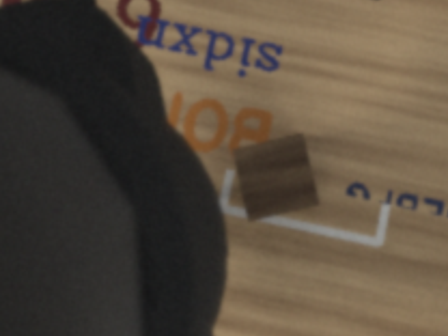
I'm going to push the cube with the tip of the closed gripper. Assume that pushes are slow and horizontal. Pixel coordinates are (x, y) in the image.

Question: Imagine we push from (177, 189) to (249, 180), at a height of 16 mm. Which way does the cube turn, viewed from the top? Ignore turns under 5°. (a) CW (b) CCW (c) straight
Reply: c
